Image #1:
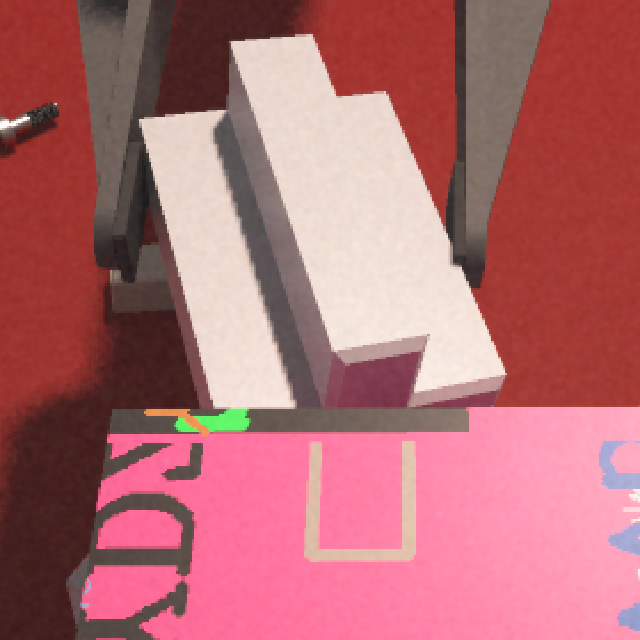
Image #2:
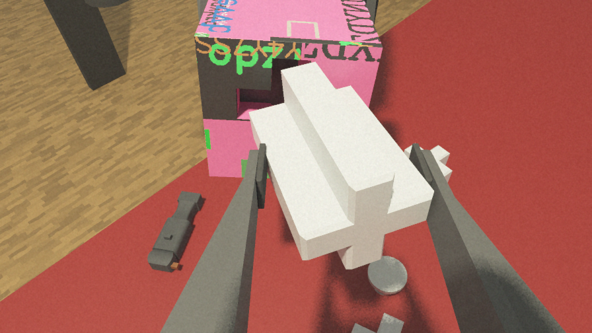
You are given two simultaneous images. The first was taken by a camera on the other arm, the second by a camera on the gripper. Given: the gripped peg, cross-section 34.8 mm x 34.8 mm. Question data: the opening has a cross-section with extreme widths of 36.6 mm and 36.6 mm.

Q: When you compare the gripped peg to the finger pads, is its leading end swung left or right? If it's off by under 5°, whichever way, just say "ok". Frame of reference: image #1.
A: Right
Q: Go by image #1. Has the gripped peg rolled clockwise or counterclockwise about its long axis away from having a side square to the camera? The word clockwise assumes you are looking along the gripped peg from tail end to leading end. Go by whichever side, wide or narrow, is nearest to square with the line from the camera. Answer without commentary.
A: Counterclockwise
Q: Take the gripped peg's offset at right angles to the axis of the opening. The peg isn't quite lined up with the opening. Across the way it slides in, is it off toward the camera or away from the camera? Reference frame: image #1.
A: toward
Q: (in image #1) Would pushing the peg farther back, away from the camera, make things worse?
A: No
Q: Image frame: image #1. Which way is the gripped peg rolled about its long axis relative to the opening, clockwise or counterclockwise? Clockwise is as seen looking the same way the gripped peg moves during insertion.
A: Counterclockwise
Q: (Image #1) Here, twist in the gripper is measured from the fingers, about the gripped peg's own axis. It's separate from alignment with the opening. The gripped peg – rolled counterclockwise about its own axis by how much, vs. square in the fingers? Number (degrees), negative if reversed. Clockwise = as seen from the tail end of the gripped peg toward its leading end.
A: 4
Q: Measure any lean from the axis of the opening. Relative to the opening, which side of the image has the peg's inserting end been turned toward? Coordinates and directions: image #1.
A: Right
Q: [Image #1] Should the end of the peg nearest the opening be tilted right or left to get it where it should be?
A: left
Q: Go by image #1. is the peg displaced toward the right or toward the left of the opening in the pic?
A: toward the left
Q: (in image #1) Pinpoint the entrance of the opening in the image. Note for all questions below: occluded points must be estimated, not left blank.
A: [398, 508]
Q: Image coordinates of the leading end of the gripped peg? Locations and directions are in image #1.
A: [366, 434]
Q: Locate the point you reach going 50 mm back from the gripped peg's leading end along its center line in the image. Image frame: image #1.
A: [265, 136]
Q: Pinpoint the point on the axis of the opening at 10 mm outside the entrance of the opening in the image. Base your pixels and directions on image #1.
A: [398, 433]
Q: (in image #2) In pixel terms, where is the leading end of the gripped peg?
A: [300, 110]
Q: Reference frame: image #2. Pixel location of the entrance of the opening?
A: [288, 106]
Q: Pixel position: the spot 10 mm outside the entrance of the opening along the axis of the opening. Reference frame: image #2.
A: [288, 123]
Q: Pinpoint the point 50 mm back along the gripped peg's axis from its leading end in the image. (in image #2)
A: [366, 224]
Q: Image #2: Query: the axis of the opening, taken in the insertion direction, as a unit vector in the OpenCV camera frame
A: [-0.02, -0.68, 0.73]
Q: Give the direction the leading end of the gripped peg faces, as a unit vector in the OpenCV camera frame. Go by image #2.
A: [-0.32, -0.66, 0.68]
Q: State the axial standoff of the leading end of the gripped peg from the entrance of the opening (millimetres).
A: 7.7 mm
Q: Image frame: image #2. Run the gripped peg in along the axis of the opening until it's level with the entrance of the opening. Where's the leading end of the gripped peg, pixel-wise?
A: [300, 97]
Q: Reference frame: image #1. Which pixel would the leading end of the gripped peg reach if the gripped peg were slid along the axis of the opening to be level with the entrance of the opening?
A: [365, 493]
